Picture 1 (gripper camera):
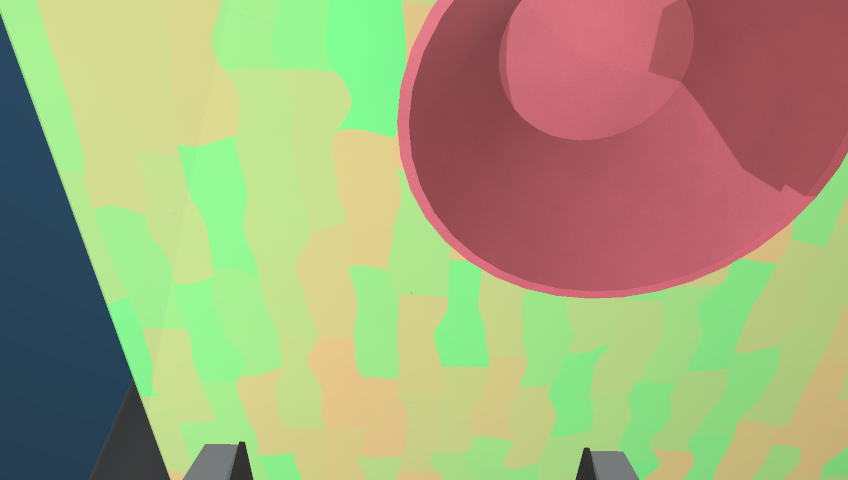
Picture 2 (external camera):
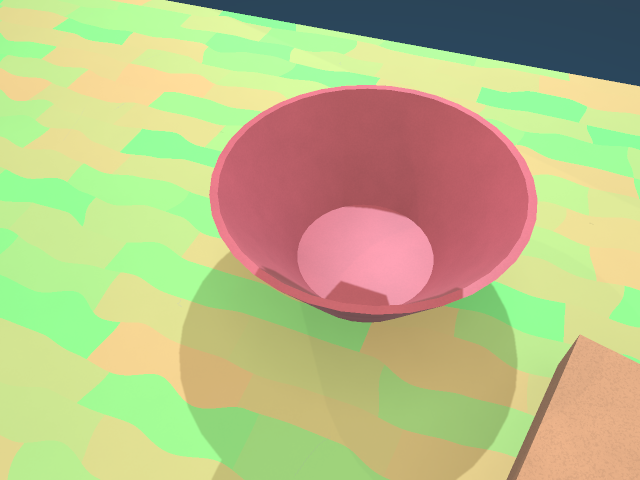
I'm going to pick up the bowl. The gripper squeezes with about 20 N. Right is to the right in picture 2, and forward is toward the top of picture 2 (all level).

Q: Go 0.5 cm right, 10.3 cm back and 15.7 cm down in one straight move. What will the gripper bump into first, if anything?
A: The bowl
